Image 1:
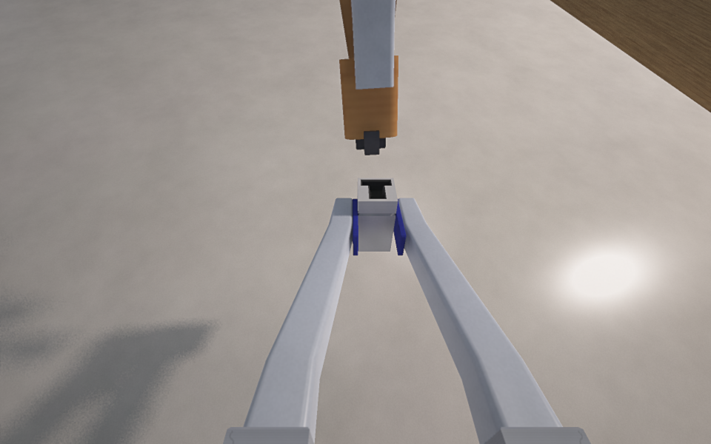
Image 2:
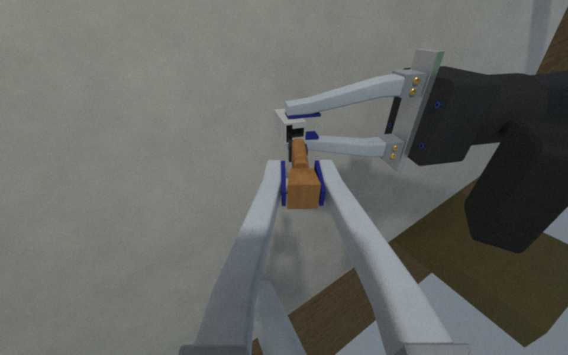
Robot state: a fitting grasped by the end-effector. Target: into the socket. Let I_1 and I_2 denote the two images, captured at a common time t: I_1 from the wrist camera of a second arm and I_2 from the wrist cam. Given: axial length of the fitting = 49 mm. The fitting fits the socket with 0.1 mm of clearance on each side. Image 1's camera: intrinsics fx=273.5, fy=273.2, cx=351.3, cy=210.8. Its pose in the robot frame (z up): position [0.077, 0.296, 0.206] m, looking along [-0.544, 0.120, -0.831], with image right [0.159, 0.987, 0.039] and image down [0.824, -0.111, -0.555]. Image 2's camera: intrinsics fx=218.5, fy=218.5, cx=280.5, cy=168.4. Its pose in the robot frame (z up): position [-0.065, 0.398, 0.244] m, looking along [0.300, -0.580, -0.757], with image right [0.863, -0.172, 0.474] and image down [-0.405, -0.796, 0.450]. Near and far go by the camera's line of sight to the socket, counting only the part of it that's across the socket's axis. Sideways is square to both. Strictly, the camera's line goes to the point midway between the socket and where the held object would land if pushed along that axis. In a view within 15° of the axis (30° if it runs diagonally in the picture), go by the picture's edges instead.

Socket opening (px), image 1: [376, 188]
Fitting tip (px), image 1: [371, 150]
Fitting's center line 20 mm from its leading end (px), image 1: [369, 98]
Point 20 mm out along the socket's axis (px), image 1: [379, 148]
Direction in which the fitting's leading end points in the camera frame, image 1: [0.06, 0.88, 0.47]
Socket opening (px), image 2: [295, 133]
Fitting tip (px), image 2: [297, 147]
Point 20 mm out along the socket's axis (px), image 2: [304, 144]
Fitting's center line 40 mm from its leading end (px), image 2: [301, 185]
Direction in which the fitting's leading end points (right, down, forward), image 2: [0.00, -0.60, 0.80]
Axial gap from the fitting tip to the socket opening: 16.7 mm
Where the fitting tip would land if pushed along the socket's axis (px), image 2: [290, 137]
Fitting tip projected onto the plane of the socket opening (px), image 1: [369, 183]
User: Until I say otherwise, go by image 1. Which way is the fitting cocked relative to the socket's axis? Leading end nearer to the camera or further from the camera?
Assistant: Nearer
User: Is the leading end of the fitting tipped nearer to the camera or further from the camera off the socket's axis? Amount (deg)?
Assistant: Nearer, 14°
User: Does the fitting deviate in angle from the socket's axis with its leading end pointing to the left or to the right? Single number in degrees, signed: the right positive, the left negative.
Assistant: 5
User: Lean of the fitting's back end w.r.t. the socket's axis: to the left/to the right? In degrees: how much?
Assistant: Left, 5°
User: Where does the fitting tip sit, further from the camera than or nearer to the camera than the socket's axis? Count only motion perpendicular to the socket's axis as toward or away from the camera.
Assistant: Further
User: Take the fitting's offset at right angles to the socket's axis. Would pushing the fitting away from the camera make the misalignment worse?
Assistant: Yes
